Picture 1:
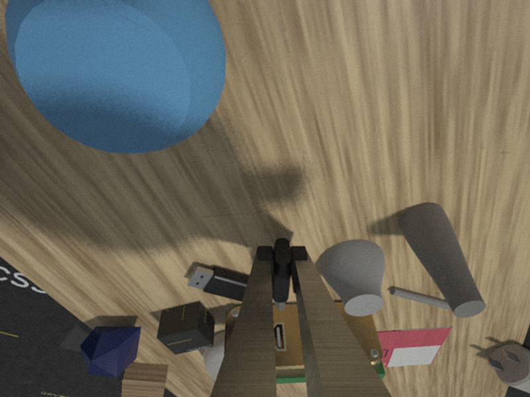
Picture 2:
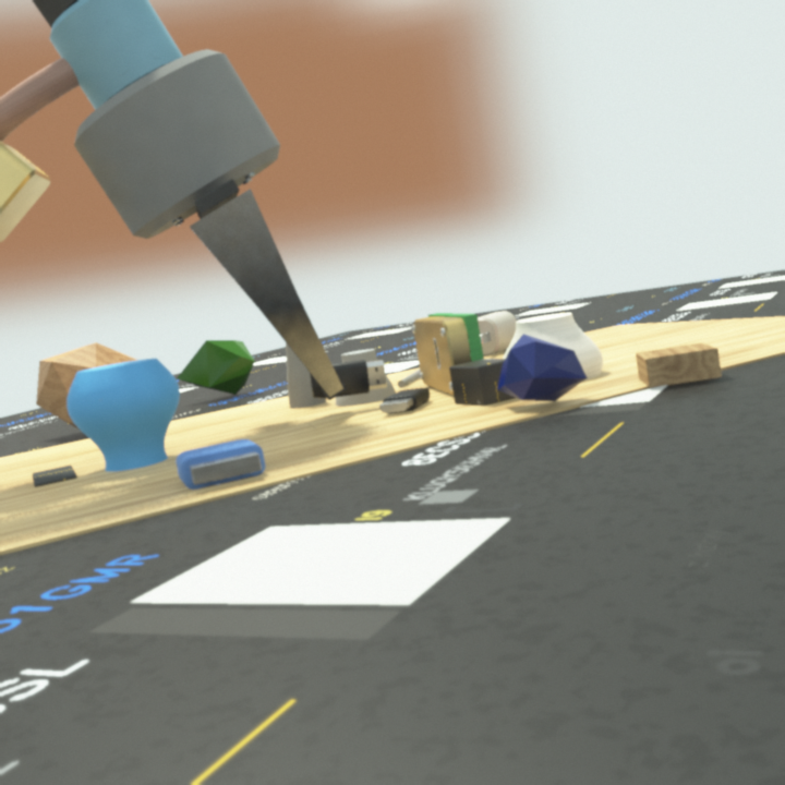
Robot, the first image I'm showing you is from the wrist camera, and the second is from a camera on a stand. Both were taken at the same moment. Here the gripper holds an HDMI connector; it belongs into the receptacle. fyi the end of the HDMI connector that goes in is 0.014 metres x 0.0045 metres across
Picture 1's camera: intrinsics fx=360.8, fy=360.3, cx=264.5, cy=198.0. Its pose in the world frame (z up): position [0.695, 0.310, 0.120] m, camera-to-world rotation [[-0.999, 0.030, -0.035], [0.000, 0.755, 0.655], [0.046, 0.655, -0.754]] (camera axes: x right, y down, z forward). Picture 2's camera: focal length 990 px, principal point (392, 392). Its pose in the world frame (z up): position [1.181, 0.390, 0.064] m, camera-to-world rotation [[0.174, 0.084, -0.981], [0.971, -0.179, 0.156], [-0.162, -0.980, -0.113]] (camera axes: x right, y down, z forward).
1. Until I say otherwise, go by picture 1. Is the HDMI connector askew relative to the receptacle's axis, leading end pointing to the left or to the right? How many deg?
left, 0.9 degrees

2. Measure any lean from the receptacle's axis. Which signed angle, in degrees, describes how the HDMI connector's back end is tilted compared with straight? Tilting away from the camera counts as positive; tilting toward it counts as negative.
-2.6°

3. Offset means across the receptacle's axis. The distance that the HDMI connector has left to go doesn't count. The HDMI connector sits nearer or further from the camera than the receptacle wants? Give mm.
Further, 5 mm.

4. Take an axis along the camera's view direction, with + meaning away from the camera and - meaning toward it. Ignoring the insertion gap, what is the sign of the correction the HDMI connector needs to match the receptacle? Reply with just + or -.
-

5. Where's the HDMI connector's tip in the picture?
(279, 297)

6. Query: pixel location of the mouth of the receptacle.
(278, 336)

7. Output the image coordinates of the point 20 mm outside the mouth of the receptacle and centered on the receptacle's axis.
(279, 316)

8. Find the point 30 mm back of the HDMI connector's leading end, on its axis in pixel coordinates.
(282, 261)

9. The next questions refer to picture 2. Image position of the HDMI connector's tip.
(384, 373)

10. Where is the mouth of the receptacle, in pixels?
(437, 353)

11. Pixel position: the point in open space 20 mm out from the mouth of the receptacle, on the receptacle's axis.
(399, 360)

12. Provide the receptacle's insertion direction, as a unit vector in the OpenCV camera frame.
[0.97, -0.18, 0.16]

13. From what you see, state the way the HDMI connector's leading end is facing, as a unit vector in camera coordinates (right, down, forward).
[0.98, -0.13, 0.15]

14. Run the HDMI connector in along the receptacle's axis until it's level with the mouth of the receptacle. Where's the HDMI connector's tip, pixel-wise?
(438, 364)

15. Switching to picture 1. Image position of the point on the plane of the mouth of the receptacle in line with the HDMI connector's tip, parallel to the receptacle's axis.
(277, 327)
